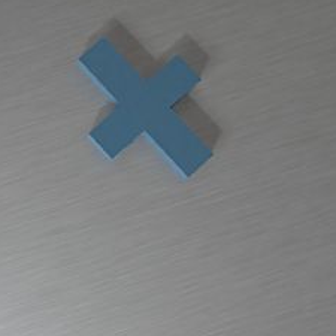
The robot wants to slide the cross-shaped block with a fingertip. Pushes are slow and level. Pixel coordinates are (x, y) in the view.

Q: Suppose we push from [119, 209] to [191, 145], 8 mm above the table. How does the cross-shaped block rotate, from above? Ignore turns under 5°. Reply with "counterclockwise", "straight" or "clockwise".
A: counterclockwise
